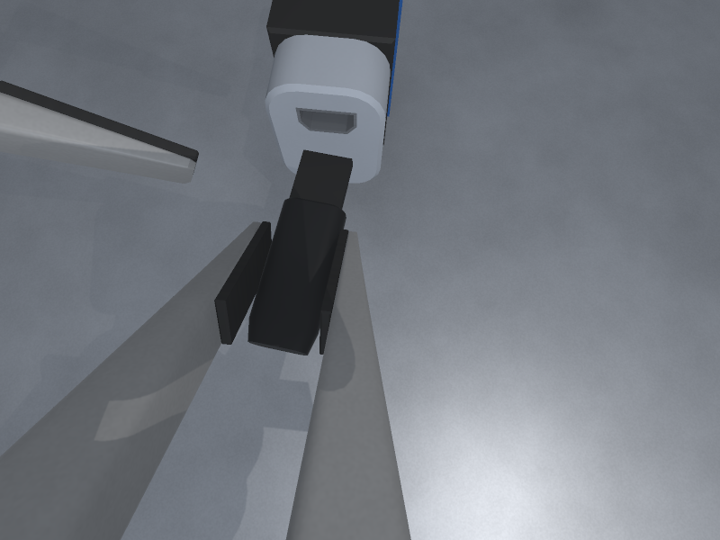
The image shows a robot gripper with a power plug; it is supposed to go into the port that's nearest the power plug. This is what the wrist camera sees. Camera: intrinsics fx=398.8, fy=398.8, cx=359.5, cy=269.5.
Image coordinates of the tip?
(328, 160)
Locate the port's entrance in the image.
(327, 121)
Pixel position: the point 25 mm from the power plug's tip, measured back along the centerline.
(308, 234)
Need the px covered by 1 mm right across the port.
3.4
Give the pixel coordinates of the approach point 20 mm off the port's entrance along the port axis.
(318, 181)
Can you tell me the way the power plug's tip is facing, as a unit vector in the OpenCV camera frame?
[0.20, -0.93, 0.31]
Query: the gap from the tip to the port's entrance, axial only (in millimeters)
8.8
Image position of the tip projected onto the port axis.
(323, 147)
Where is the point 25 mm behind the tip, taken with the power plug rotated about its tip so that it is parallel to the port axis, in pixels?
(317, 236)
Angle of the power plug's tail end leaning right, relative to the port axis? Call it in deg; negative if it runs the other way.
-5.8
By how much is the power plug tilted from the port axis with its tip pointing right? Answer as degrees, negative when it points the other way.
5.8
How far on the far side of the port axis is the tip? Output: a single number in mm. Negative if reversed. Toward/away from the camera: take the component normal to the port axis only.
6.3
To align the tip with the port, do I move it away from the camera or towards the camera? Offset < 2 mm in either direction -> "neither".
Towards
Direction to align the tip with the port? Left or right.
Left
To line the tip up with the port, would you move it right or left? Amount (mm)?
2.2 mm left
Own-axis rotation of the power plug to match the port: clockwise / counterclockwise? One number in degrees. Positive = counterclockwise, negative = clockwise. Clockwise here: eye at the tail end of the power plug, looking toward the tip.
0.2
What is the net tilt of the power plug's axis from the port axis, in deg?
5.8
